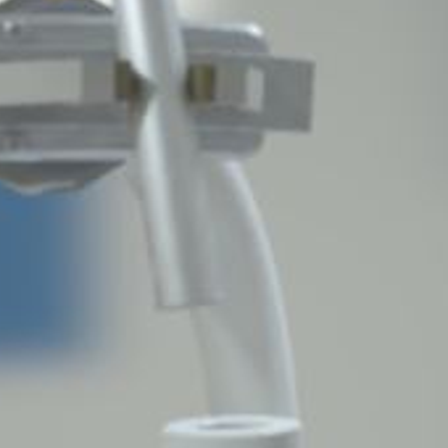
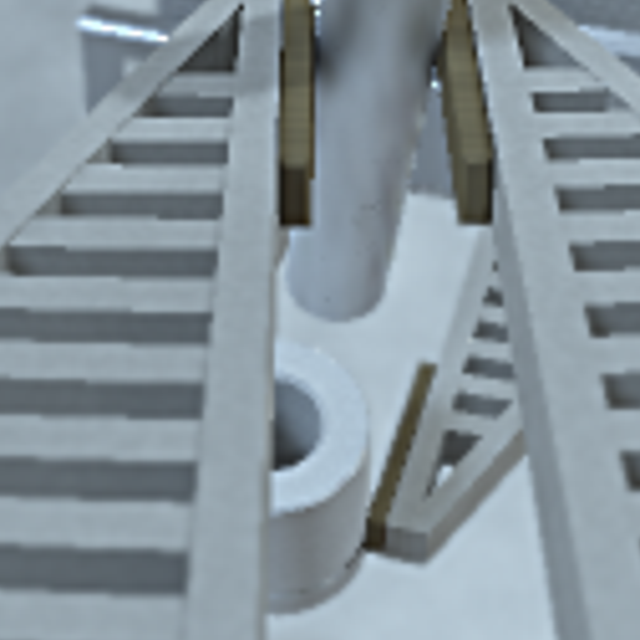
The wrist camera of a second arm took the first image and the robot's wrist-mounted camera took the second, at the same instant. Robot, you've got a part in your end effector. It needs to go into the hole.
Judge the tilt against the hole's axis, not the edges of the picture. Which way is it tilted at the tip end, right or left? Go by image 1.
right

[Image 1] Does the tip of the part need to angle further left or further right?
Further left

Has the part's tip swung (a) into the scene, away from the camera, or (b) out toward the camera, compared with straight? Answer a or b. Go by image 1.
b

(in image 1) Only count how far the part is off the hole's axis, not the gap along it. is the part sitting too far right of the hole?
no

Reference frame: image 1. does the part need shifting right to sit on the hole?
yes

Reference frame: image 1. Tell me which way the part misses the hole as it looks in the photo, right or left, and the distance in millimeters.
Left, 5.3 millimeters

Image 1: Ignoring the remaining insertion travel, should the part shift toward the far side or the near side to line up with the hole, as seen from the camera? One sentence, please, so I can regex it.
It should shift toward the far side.

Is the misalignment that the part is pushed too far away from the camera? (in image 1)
No
